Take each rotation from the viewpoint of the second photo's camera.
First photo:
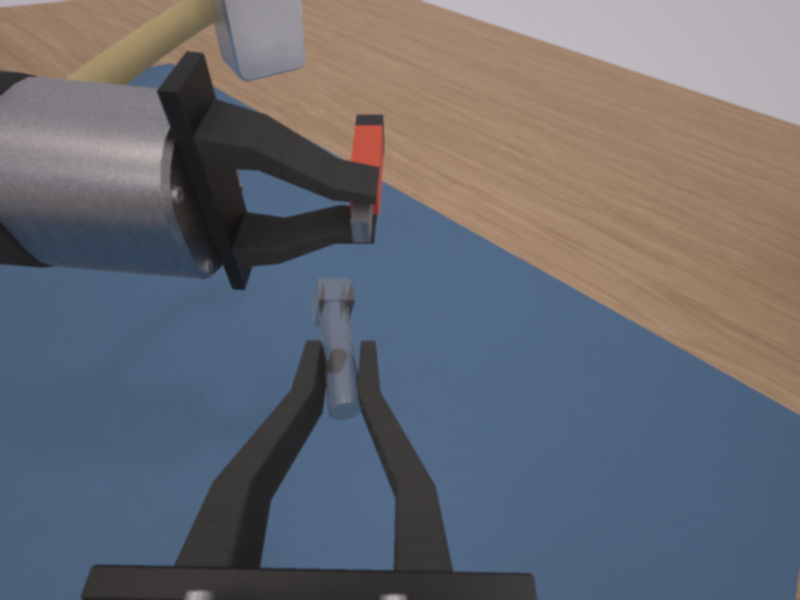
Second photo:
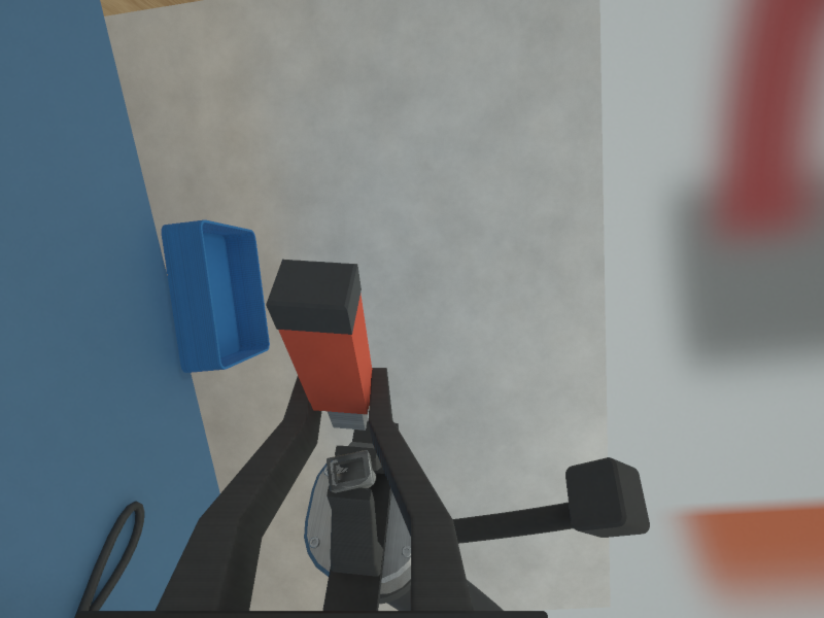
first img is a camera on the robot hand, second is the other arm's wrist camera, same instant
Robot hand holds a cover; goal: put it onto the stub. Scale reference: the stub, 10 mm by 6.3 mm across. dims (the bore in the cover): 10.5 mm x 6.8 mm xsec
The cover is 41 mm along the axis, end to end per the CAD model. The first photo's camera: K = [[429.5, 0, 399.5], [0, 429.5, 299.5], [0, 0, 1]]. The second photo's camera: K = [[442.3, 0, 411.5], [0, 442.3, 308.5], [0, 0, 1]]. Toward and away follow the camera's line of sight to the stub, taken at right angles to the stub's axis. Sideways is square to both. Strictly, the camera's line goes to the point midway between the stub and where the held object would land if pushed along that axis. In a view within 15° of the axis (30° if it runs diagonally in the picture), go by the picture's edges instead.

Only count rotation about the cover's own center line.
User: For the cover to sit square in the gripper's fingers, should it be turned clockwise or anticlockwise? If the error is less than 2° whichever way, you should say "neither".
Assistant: clockwise

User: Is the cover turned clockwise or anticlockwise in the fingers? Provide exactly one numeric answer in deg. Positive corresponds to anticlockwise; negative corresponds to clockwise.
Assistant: 16.6
